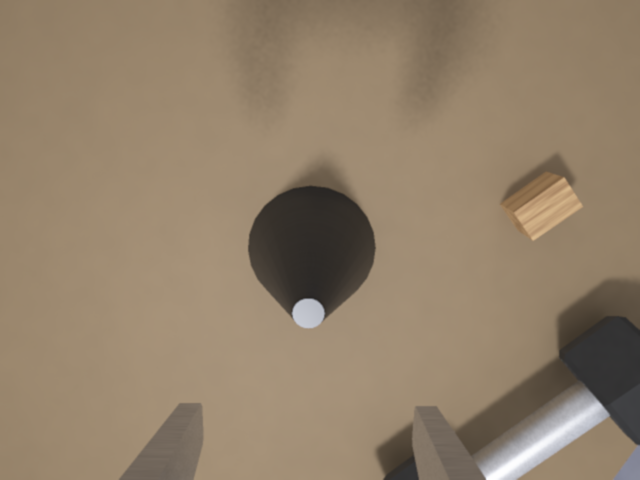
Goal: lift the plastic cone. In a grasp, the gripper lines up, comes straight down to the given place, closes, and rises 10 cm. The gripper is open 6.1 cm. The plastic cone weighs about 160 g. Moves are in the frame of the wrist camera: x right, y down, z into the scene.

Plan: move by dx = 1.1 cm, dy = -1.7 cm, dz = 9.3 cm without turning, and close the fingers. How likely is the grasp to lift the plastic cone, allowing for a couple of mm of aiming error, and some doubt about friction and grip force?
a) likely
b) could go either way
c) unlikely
b

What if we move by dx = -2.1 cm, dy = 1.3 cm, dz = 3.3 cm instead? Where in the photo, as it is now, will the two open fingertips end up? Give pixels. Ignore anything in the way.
[163, 425] and [336, 427]

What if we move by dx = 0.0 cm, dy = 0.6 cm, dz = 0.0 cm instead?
[203, 440] and [414, 443]
